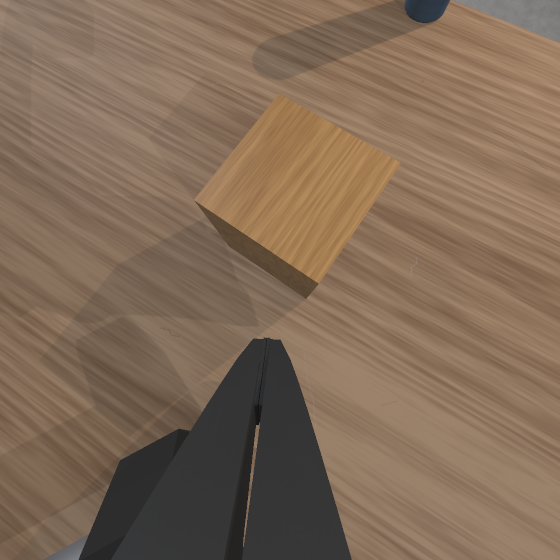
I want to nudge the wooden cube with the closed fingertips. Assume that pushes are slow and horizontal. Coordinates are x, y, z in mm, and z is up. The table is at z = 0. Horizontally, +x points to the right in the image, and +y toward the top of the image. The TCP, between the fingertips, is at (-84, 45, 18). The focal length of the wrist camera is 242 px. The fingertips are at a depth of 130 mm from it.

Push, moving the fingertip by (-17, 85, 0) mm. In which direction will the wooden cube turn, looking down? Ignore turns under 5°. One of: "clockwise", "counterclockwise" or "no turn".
clockwise
